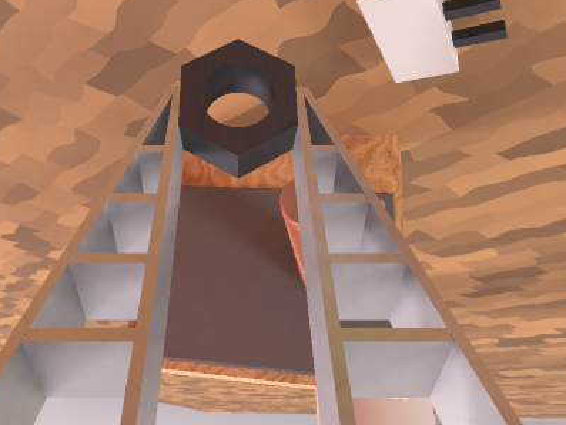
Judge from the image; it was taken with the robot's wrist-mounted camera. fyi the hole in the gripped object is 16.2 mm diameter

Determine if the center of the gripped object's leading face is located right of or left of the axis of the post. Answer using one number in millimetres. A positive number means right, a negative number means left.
-12.3
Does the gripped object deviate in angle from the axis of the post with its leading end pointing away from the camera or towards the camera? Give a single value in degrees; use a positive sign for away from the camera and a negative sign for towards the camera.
9
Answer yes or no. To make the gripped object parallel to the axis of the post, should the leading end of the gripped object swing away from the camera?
no
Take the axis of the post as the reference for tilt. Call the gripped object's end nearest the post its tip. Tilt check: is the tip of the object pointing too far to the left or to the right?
left
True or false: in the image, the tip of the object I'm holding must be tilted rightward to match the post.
True
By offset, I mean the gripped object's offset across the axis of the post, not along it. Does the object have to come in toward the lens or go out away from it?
in
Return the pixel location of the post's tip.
(310, 199)
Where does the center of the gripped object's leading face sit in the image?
(238, 121)
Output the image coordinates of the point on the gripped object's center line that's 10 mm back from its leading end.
(238, 101)
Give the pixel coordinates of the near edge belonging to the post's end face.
(317, 225)
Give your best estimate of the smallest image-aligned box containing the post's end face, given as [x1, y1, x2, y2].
[281, 173, 338, 225]
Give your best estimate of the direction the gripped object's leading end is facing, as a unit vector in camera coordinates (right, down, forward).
[0.00, 0.47, 0.88]
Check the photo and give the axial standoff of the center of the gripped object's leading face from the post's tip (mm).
20.8
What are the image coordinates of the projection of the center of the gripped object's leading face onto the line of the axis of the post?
(302, 159)
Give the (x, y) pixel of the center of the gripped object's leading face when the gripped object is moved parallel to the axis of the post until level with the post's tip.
(252, 163)
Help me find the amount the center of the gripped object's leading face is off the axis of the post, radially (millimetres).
19.1
